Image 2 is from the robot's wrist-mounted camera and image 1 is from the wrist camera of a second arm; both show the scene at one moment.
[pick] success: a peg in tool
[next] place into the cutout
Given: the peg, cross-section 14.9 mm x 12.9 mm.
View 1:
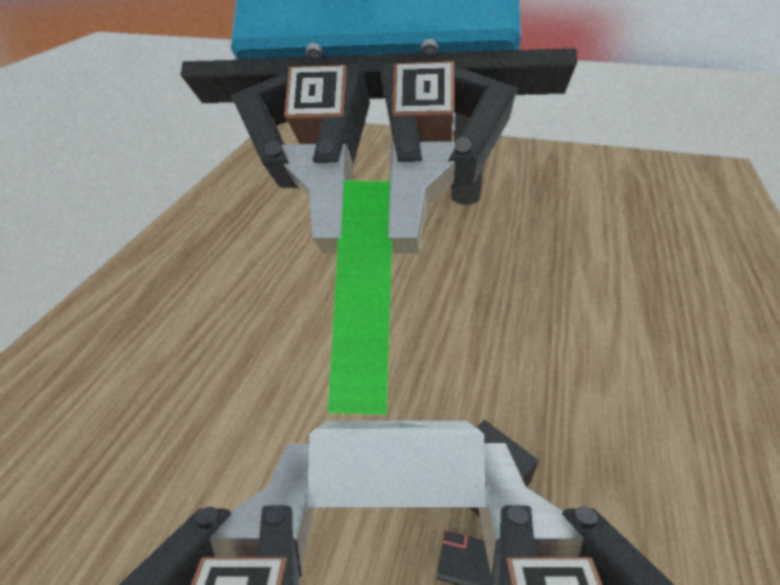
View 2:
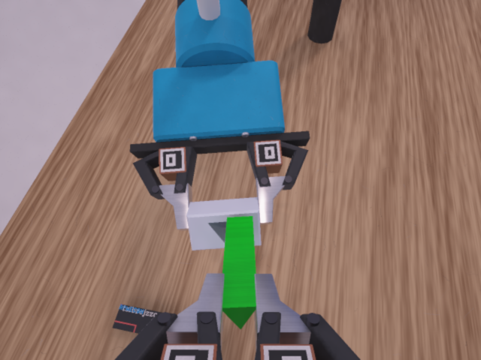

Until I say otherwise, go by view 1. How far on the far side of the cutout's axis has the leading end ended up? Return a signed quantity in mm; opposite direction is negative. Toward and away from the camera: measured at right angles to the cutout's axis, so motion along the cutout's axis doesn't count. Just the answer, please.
-5.0
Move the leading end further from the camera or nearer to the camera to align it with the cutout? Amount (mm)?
5.0 mm further
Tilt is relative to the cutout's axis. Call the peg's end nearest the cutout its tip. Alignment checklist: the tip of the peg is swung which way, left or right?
left
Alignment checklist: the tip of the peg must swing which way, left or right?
right
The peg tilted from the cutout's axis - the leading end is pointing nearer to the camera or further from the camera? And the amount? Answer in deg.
4° nearer
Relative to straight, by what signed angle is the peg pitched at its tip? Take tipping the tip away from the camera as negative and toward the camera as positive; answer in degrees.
+4°
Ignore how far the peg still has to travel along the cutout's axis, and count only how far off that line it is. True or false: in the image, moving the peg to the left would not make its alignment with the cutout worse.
False
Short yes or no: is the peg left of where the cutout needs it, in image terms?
Yes
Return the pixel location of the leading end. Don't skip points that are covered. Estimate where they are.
(358, 413)
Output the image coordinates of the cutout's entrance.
(400, 425)
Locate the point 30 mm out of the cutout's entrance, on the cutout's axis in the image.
(400, 314)
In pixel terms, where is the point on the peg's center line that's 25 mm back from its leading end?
(362, 318)
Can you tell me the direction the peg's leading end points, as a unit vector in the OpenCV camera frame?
[-0.03, 0.97, -0.23]
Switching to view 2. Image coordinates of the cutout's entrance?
(222, 229)
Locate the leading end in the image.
(240, 222)
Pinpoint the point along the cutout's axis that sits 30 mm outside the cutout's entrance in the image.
(220, 260)
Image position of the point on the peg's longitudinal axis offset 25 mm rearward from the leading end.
(240, 250)
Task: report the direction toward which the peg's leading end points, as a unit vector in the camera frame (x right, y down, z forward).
[-0.01, -0.45, 0.90]
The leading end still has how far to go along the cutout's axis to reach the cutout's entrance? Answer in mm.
3.4 mm
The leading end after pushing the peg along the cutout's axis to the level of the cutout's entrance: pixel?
(240, 219)
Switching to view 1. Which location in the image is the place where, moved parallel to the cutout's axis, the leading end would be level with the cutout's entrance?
(358, 427)
